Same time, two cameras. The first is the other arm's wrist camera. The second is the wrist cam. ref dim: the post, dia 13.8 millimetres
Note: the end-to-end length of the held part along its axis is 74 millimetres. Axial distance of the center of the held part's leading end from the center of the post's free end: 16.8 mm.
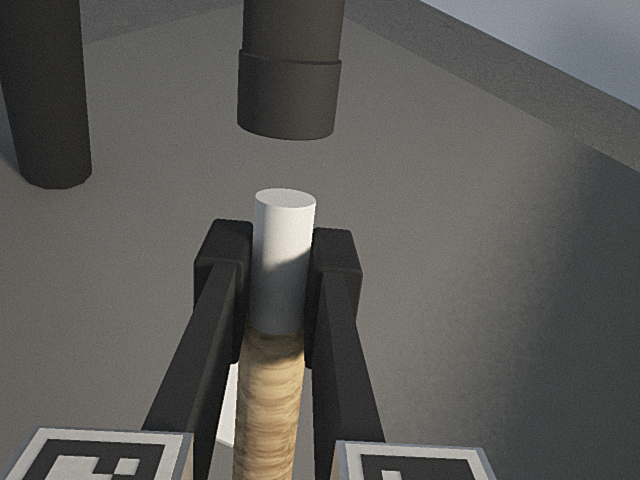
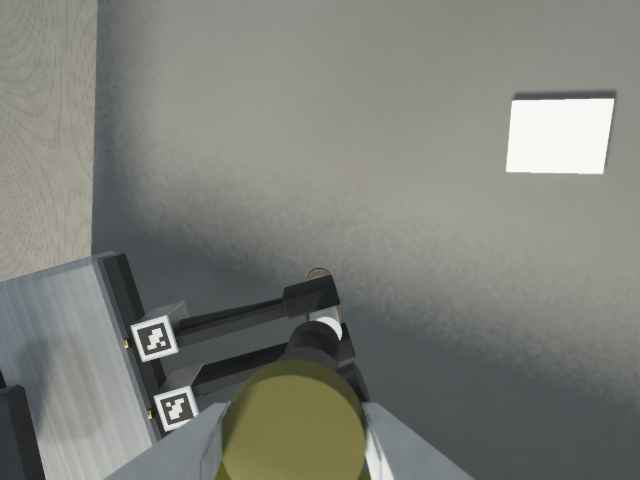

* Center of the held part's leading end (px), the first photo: (285, 126)
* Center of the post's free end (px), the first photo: (285, 197)
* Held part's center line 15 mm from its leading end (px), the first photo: (291, 49)
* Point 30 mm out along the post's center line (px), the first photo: (297, 58)
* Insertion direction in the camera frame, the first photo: [-0.11, 0.92, 0.38]
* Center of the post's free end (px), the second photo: (325, 333)
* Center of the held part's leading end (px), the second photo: (314, 345)
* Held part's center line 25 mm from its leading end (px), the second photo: (309, 369)
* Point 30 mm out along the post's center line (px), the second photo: (328, 356)
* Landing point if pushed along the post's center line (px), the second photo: (314, 333)
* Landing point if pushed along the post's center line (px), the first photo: (279, 203)
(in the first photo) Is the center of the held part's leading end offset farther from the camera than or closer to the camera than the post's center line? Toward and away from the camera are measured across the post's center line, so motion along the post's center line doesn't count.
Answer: Closer
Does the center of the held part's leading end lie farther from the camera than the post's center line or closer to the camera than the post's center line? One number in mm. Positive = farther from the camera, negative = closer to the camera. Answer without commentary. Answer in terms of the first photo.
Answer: -4.7
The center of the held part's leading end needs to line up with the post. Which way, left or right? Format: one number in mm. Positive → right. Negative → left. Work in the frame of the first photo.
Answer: 1.3
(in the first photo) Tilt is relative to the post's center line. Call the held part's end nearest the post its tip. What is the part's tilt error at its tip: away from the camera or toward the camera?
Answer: The tip is off by 5° away from the camera.
